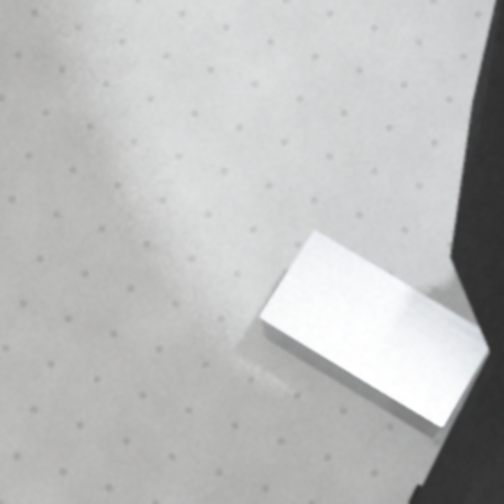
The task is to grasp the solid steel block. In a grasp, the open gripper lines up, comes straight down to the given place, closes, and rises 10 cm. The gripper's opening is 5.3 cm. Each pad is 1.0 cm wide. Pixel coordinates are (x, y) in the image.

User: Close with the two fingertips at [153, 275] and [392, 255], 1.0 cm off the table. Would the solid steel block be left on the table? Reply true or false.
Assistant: true
